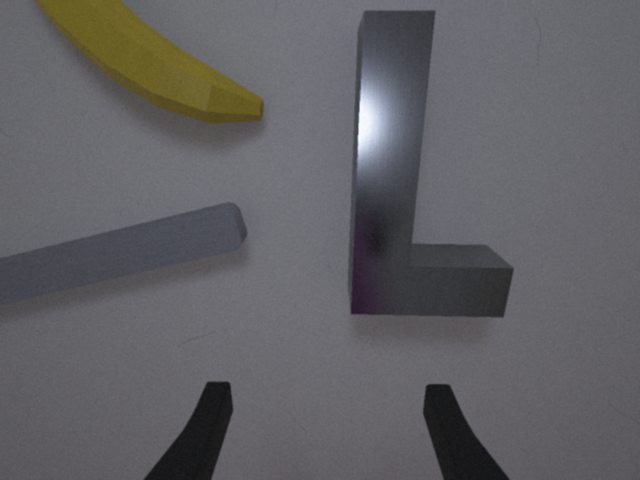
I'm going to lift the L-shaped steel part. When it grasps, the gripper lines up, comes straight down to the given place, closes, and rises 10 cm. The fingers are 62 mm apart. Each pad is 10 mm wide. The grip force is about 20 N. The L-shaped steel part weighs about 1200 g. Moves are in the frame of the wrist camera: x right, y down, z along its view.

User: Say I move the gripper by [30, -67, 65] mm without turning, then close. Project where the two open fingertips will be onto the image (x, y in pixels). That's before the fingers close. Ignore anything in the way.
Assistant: [322, 209] and [445, 209]

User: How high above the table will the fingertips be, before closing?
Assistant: 14 mm

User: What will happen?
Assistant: It's held firmly, and lifts cleanly.

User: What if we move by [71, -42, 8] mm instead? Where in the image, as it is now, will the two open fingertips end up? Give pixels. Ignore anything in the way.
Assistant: [440, 266] and [621, 267]

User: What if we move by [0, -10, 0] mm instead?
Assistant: [232, 365] and [423, 367]
